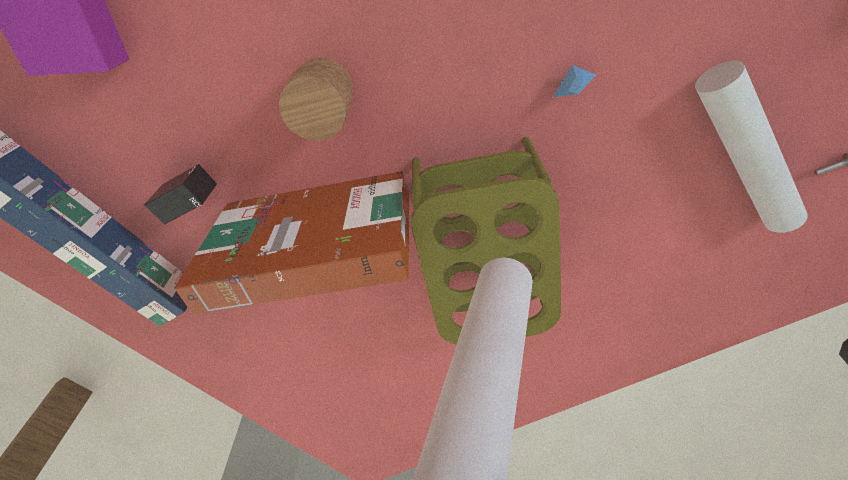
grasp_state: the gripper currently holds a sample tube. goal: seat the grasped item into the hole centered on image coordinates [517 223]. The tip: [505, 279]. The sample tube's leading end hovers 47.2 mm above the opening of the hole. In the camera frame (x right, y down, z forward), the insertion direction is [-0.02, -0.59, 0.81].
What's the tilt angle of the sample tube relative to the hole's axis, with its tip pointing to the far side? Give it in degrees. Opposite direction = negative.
14

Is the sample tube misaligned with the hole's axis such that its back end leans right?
No

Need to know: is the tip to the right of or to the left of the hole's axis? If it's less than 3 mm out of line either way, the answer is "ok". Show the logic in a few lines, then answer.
Tip at [505, 279], hole at [517, 223]
Gap along the axis ≈ 47.2 mm
Pushed straight in, it lands at [490, 219]
Its miss has a component of 24.3 px left
Scale that way ≈ 1.94 px/mm
Offset = 24.3 / 1.94 = 12.5 mm
So: Left

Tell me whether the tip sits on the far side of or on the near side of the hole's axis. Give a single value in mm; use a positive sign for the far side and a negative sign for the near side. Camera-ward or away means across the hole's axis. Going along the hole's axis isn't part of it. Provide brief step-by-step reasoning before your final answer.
Tip at [505, 279], hole at [517, 223]
Gap along the axis ≈ 47.2 mm
Pushed straight in, it lands at [490, 219]
Its miss has a component of 11.8 px to the near side
Scale that way ≈ 1.55 px/mm
Offset = 11.8 / 1.55 = 7.6 mm
So: -7.6
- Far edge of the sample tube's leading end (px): [510, 298]
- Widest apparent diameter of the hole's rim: 46 px
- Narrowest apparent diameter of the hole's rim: 36 px
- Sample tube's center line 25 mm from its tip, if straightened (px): [516, 321]
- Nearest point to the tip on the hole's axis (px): [537, 284]
